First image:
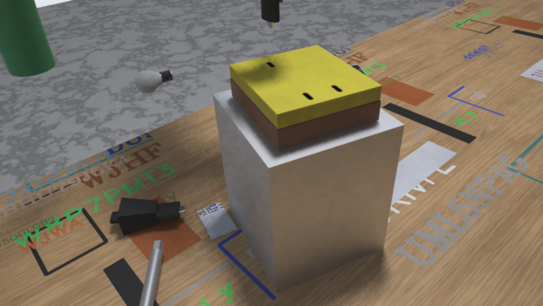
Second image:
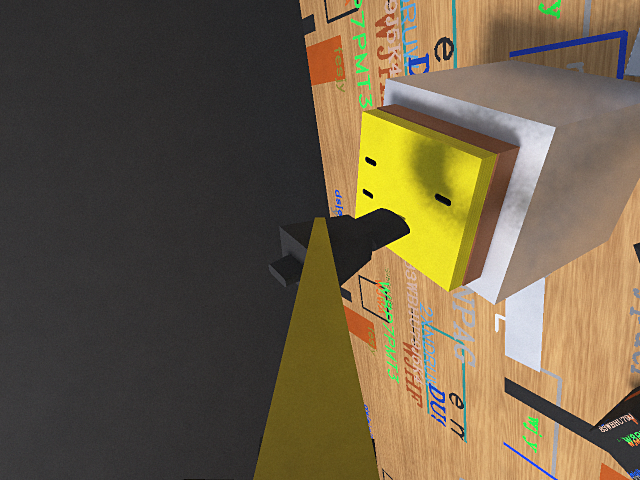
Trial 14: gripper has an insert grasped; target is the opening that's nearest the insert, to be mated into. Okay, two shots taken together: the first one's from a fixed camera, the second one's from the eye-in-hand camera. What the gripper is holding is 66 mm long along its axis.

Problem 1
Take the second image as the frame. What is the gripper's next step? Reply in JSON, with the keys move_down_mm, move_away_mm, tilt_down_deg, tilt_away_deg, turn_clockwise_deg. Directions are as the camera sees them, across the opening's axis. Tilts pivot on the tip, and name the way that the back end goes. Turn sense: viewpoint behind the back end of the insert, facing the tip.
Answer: {"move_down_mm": -1.2, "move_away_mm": -0.7, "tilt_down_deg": -4, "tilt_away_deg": 0, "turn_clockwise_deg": 0}
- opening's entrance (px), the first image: (270, 64)
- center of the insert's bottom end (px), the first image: (270, 27)
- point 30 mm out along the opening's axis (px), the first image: (268, 22)
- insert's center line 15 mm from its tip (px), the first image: (270, 4)
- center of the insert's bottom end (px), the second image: (401, 217)
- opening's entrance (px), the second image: (442, 199)
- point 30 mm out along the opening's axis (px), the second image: (395, 216)
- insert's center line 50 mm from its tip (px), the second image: (311, 259)
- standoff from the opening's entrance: 26.6 mm
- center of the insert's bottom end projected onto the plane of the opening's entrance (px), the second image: (442, 202)
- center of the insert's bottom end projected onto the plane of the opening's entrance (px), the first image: (272, 64)
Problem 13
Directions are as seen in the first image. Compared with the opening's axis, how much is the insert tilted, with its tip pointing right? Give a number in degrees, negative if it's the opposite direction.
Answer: -1.6
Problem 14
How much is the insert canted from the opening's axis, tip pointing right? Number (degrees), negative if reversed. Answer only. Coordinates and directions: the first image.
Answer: -1.6
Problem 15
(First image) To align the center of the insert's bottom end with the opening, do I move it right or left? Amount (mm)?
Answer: left, 1.2 mm
